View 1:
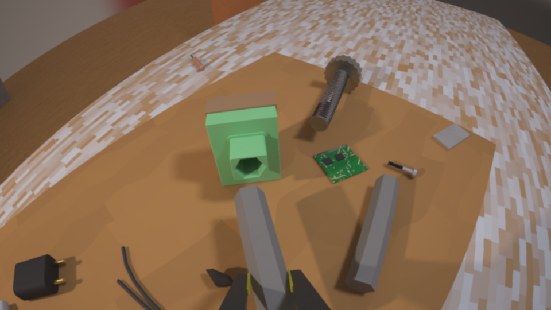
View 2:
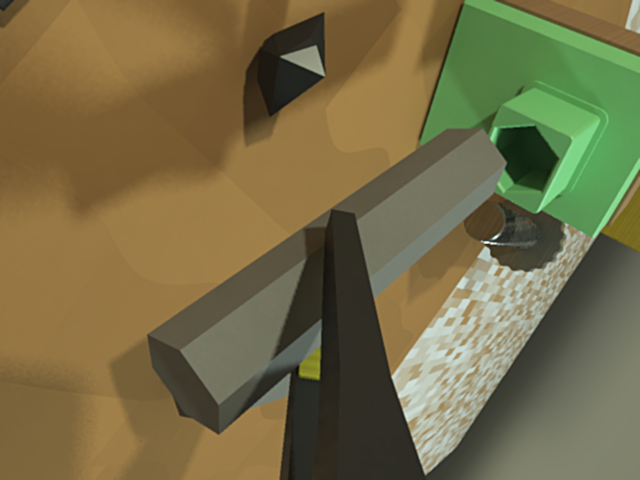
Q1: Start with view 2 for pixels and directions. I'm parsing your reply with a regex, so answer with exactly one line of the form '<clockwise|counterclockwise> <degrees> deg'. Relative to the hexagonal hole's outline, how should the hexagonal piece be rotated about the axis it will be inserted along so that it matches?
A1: counterclockwise 2 deg
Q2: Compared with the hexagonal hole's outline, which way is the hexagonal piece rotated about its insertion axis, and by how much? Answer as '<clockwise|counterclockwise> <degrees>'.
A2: clockwise 2
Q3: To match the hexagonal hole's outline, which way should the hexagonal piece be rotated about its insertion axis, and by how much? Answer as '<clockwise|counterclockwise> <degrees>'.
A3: counterclockwise 2
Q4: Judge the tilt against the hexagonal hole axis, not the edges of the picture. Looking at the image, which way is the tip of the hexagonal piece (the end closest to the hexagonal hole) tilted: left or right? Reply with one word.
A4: right
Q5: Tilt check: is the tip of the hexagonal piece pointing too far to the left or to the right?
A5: right
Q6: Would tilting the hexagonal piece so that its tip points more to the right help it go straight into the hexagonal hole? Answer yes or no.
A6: no
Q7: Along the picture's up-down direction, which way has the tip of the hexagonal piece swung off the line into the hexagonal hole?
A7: Upward
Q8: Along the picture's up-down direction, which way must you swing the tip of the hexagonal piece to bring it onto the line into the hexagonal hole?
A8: Downward
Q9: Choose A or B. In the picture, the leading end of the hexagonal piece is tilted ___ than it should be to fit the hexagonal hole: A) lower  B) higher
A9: B
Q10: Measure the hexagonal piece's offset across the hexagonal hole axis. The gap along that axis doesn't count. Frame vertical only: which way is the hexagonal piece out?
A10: Toward the top
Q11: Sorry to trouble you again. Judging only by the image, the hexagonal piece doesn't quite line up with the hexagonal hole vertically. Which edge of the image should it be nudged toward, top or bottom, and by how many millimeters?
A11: Bottom, 4.2 mm
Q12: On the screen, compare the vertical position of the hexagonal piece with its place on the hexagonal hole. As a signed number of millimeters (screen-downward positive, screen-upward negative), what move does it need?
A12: +4.2 mm
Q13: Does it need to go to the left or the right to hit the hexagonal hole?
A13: right
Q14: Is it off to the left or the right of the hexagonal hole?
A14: left
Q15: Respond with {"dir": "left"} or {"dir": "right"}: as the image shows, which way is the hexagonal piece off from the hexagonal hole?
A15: {"dir": "left"}
